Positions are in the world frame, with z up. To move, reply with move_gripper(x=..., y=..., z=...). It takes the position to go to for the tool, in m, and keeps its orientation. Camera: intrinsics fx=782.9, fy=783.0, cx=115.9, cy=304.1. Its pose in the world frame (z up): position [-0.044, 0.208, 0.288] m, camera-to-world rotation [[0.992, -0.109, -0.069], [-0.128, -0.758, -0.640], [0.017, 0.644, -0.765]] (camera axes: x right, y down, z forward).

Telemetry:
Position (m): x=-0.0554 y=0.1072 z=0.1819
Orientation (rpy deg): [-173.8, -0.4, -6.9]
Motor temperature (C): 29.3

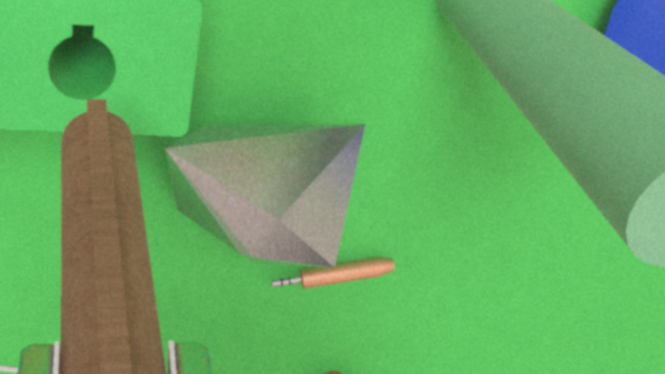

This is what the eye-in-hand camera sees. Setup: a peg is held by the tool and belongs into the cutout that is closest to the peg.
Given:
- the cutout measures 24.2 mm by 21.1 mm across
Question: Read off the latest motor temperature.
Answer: 29.3 C
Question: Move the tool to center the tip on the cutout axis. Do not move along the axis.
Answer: move_gripper(x=-0.0599, y=0.1101, z=0.1819)
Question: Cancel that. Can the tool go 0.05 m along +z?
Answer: move_gripper(x=-0.0554, y=0.1072, z=0.2319)
